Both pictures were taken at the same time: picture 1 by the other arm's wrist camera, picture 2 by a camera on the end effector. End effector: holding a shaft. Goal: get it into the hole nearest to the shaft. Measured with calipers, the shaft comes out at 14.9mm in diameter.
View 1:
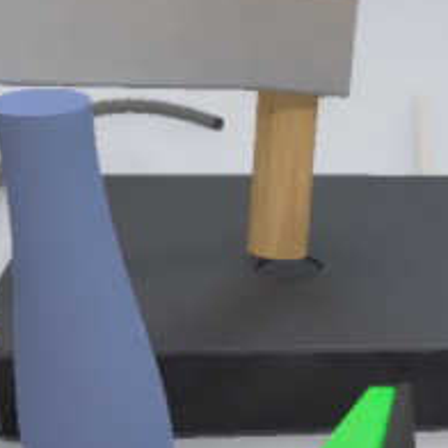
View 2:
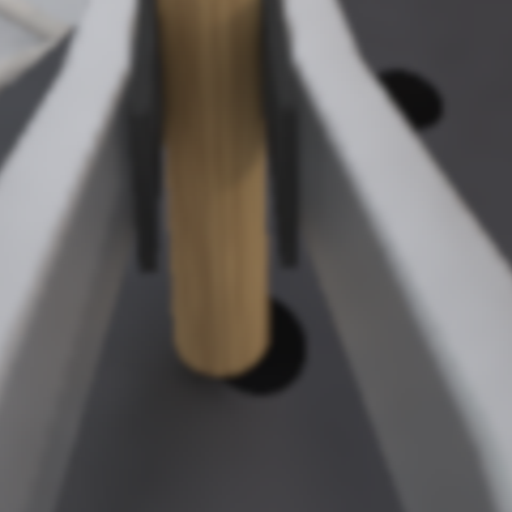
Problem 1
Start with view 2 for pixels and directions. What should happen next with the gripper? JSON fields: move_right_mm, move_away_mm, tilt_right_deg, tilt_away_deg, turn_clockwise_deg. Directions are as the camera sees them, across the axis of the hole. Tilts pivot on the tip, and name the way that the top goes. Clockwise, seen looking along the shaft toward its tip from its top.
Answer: {"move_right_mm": 5.8, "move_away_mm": 1.3, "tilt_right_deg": 9, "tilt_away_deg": -10, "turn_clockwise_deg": 0}
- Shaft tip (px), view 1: (276, 252)
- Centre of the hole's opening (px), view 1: (289, 267)
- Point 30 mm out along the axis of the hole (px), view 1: (284, 153)
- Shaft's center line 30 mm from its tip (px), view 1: (285, 134)
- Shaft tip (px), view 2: (221, 333)
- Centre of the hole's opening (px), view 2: (256, 342)
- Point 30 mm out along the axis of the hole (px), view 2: (279, 221)
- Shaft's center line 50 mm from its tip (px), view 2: (212, 64)
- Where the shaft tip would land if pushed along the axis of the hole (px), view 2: (220, 340)
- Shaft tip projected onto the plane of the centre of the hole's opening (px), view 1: (276, 259)

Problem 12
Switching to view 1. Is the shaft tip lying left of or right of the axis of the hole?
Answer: Left

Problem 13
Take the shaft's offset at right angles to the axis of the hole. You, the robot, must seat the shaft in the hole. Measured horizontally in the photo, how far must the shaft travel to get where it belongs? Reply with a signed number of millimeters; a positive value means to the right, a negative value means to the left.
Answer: +3 mm

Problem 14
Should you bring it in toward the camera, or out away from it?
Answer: In toward the camera

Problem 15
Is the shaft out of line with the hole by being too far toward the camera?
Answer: No
